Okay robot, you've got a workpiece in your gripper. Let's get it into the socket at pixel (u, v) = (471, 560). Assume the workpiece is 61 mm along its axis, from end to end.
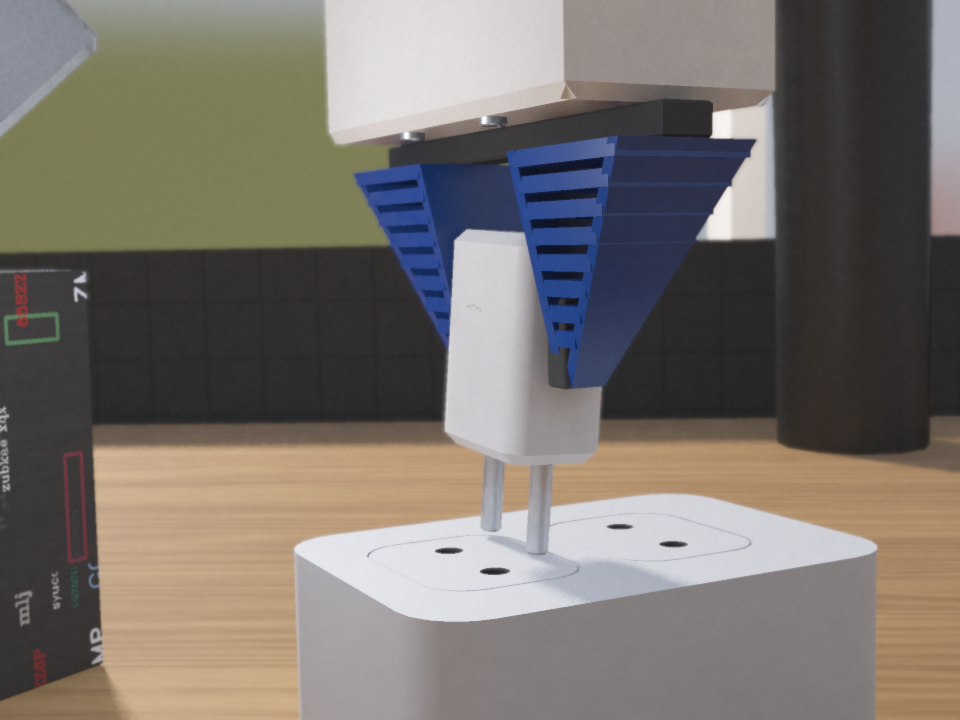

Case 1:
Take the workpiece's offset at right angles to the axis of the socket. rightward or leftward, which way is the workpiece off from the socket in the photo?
rightward
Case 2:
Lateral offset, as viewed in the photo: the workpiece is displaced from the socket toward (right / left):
Right
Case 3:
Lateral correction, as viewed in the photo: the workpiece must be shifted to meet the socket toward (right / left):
Left
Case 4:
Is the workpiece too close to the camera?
No.
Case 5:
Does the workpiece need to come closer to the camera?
Yes.
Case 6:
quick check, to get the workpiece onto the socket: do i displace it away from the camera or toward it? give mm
toward the camera, 12.5 mm
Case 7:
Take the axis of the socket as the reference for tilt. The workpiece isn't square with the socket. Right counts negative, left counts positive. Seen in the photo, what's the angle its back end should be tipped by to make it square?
4°
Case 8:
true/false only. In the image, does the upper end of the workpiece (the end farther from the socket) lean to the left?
false
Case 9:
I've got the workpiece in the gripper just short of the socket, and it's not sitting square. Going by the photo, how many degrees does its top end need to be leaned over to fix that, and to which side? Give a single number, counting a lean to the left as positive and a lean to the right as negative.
4°
